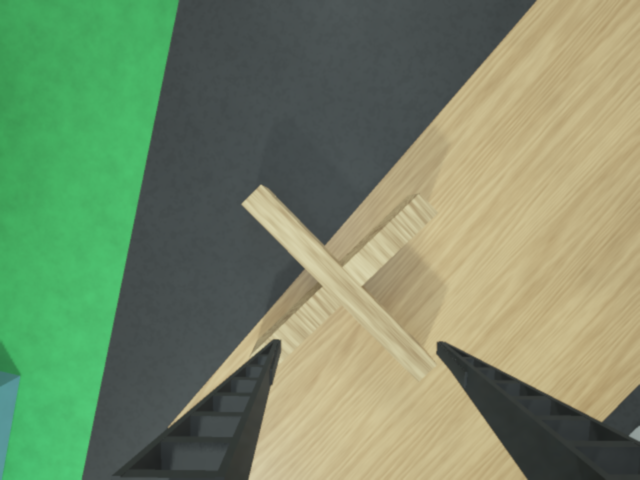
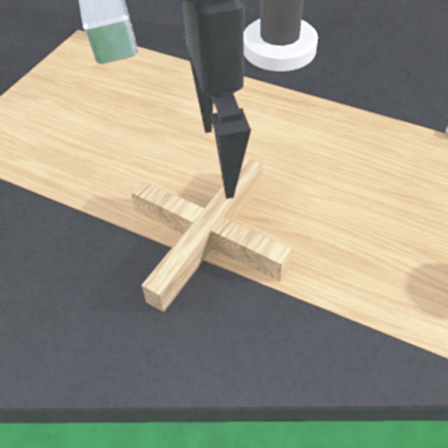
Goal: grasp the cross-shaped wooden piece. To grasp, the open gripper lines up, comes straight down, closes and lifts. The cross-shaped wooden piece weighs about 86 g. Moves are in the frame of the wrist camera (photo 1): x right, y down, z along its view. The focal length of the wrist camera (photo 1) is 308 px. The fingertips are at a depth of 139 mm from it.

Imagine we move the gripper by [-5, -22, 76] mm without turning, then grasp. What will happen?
It's held firmly, and lifts cleanly.

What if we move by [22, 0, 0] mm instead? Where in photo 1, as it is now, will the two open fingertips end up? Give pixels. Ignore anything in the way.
[331, 345] and [485, 347]

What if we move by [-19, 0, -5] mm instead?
[236, 349] and [397, 351]

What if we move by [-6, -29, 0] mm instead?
[267, 281] and [422, 284]

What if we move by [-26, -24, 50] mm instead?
[248, 278] and [362, 280]
